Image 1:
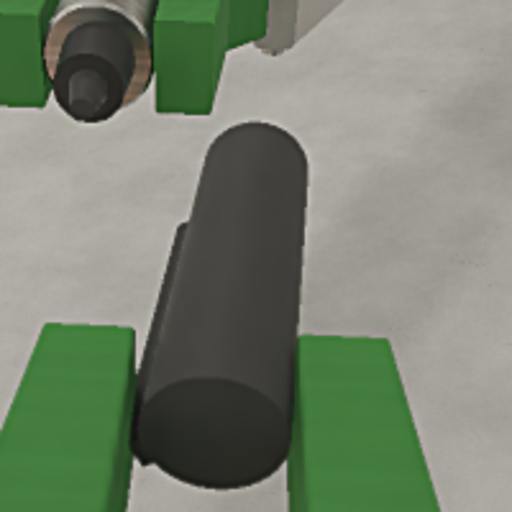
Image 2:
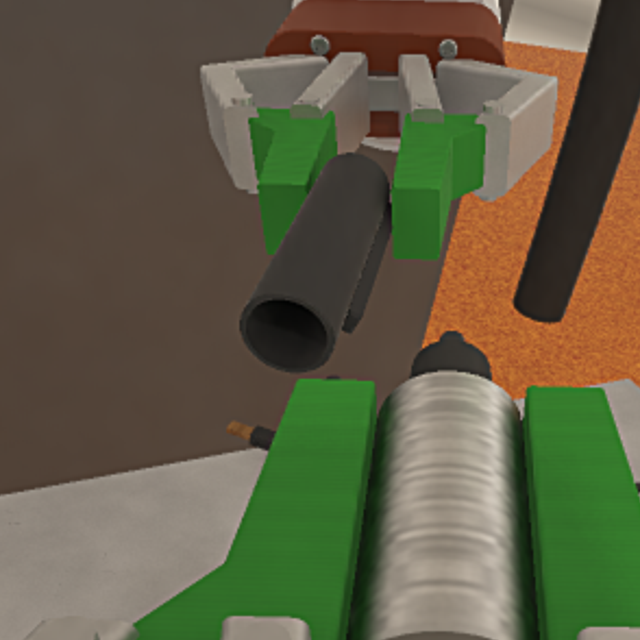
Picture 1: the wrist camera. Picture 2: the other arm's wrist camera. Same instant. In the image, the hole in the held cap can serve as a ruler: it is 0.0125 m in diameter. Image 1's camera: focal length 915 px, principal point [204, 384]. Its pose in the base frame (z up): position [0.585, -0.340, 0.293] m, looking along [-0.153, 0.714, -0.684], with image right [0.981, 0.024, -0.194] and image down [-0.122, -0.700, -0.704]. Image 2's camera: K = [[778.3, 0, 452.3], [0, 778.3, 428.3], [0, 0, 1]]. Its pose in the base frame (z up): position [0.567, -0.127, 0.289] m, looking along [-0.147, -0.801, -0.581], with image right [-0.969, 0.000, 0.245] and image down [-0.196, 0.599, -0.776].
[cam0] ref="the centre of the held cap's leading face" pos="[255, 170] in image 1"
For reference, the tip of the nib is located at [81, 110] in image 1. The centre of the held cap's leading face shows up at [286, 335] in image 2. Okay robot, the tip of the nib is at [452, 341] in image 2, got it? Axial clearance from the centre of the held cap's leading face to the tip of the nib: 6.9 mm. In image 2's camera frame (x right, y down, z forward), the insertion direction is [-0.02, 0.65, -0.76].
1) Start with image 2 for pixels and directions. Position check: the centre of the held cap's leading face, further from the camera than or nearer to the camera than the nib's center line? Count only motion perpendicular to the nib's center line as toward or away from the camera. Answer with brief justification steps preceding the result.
Image 2: leading end at [286, 335], nib at [452, 341]
Image 1: leading end at [255, 170], nib at [81, 110]
Let g be the gap along the axis, d the offset away from image 2's camera, and s the offset to the right in image 2
s ≈ -23.5 mm
In image 2 it looks 0.1 mm out along the axis: 0.56 g - 0.81 d - 0.16 s = 0.1
In image 1 it looks -0.9 mm out along the axis: 0.43 g + 0.77 d + 0.47 s = -0.9
Solving: g = 6.9 mm, d = 9.3 mm
Answer: further
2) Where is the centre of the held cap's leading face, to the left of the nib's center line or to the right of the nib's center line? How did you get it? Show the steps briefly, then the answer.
Leading end at [286, 335], nib at [452, 341]
Gap along the axis ≈ 6.9 mm
Pushed straight on, it lands at [278, 362]
Its miss has a component of 167.5 px to the left
Scale that way ≈ 7.12 px/mm
Offset = 167.5 / 7.12 = 23.5 mm
Answer: left
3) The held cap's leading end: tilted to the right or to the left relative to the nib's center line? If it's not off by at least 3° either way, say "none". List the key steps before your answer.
Leading end at [286, 335]
50 mm back along its center line: [351, 195]
If it were straight, that would be at [331, 194]
The difference has a component of 19.8 px to the right
At about 5.12 px/mm, that's 19.8 / 5.12 = 3.9 mm
Its tail end leans asin(3.9 / 50) = 4° that way, so its leading end points to the left
Answer: left
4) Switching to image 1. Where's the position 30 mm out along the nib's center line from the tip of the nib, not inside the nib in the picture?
[45, 220]
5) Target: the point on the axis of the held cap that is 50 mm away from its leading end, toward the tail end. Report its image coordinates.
[217, 412]
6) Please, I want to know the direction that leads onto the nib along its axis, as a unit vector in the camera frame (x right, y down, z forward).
[0.04, -0.65, 0.76]
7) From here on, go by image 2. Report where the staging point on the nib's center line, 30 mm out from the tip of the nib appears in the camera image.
[455, 240]
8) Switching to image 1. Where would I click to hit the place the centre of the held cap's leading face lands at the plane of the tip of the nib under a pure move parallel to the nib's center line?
[255, 148]
